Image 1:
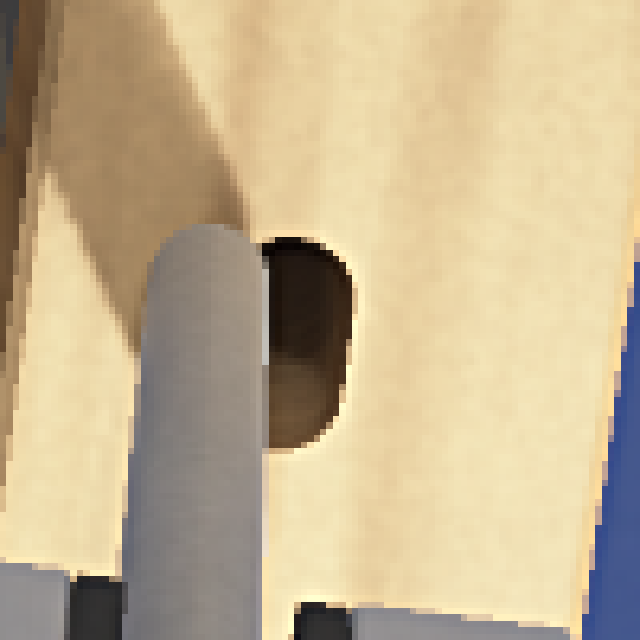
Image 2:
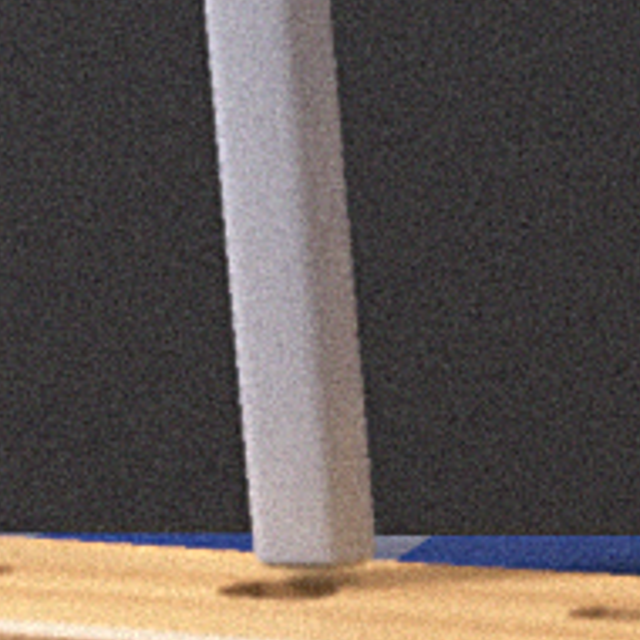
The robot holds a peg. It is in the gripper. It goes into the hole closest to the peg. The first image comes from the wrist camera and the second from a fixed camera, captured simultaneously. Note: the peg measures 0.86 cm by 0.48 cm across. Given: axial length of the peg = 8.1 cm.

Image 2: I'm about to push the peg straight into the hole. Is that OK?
No. Shift the peg 3 mm to the left and 2 mm nearer to the camera. Then guide it straight in.
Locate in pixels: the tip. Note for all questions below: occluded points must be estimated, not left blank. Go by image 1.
(203, 321)
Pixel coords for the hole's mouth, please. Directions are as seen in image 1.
(285, 344)
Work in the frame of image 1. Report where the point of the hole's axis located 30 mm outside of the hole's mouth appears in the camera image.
(291, 572)
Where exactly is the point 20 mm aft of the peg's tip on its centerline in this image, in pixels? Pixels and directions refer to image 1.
(193, 487)
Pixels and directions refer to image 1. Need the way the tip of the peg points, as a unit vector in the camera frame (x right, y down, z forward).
[0.01, -0.20, 0.98]
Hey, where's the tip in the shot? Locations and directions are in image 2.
(316, 563)
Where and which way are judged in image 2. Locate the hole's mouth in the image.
(278, 591)
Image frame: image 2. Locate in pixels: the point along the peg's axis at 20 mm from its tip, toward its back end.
(290, 265)
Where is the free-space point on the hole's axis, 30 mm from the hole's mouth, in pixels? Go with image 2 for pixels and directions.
(254, 140)
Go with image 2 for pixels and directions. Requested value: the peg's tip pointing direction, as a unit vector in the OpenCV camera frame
[0.12, 0.96, 0.24]
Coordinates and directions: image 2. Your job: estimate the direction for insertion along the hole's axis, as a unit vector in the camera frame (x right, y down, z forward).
[0.09, 0.96, 0.27]
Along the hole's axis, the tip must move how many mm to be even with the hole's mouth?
1 mm
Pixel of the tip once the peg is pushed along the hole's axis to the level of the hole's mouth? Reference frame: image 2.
(317, 581)
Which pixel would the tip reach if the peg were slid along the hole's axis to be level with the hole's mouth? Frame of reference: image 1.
(203, 313)
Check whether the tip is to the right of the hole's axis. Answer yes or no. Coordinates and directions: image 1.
No
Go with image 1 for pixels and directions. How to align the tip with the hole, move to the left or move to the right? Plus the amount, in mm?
3 mm right
